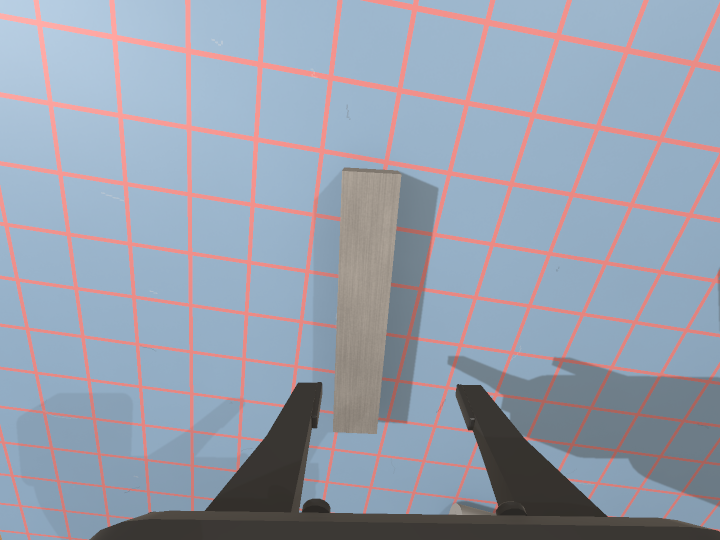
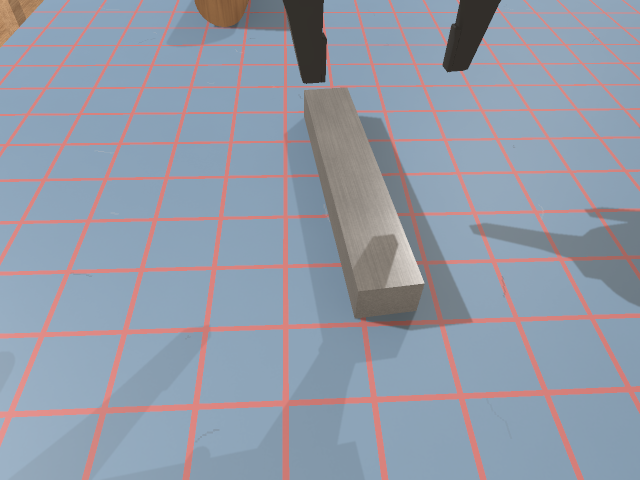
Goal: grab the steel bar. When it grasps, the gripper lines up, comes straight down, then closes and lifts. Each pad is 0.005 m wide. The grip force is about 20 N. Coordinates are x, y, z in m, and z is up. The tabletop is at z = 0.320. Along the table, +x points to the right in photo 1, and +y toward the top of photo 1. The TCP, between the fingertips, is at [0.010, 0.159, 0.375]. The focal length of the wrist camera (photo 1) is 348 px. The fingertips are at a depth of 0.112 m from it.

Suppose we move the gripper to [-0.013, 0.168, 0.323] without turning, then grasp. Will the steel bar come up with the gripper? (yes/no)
no

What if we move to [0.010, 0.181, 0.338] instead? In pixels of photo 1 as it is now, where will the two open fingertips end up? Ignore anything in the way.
[330, 280] and [437, 281]

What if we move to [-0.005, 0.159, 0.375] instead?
[274, 387] and [407, 389]

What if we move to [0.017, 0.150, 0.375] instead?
[343, 409] and [472, 411]

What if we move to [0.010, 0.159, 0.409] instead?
[306, 486] and [492, 489]
